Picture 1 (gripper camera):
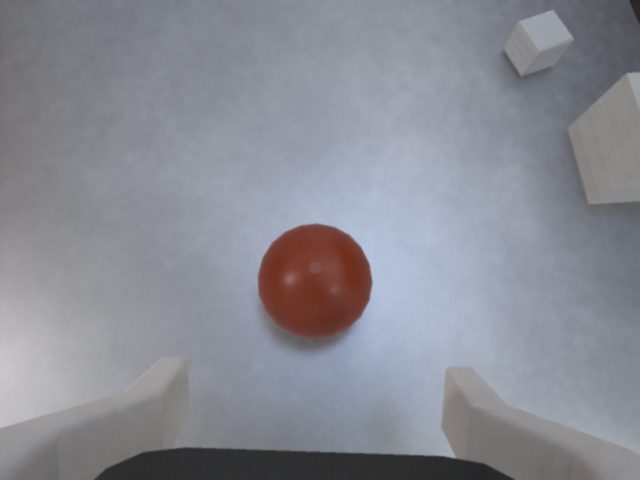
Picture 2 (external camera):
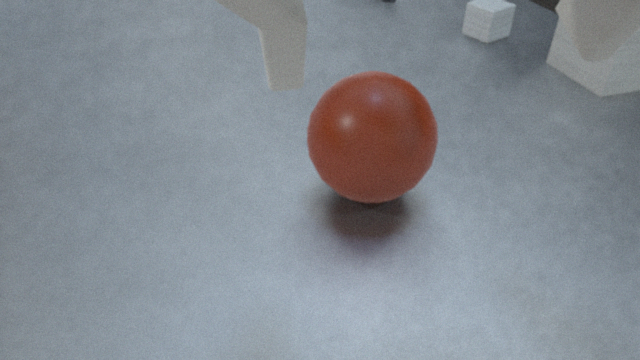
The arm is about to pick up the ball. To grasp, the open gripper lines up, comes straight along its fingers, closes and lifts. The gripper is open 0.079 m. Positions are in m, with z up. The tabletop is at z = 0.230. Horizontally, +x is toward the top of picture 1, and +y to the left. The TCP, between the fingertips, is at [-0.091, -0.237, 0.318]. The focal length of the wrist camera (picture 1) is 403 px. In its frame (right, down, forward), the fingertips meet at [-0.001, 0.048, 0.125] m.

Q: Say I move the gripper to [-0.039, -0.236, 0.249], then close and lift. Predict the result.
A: It's held firmly, and lifts cleanly.

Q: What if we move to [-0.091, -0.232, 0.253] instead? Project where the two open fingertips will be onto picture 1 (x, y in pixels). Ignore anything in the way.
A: [222, 381] and [392, 387]

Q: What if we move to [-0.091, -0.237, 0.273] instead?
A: [221, 383] and [410, 389]

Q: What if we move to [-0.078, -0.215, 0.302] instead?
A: [145, 347] and [365, 355]

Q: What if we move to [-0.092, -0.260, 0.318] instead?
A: [265, 392] and [519, 401]
